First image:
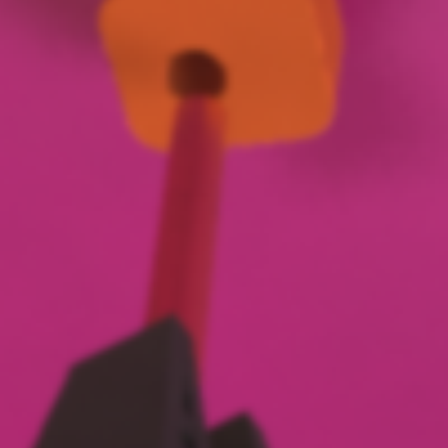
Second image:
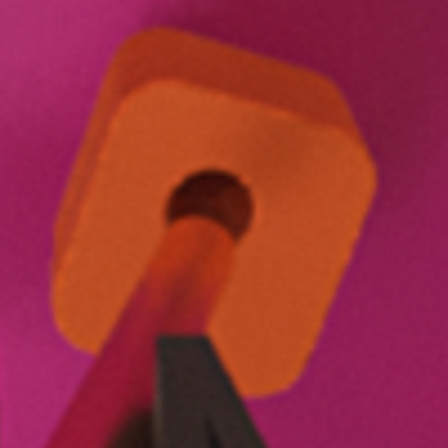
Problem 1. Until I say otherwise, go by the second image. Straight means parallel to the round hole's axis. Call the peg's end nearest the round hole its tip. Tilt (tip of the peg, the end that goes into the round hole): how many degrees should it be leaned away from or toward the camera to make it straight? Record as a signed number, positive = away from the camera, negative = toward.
-5°
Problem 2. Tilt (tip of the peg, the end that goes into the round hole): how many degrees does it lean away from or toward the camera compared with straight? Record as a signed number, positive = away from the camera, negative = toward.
5°
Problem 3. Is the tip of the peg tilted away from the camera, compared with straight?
Yes
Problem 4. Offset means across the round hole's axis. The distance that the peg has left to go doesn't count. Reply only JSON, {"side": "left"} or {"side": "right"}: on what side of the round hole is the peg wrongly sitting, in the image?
{"side": "left"}
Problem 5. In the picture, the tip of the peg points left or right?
right
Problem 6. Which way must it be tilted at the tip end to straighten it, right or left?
left
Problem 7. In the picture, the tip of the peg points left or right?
right
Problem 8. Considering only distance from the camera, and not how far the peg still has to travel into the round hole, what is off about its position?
It is too far from the camera
